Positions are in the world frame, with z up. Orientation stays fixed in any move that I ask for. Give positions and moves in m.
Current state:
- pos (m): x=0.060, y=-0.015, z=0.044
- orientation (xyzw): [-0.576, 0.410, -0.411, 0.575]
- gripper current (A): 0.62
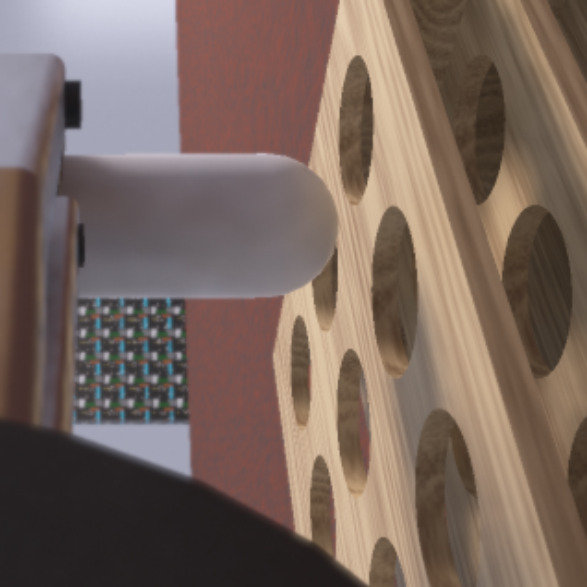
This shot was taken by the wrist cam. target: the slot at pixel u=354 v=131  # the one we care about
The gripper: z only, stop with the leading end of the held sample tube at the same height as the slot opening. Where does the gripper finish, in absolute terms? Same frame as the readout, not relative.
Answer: x=0.060, y=-0.015, z=0.037
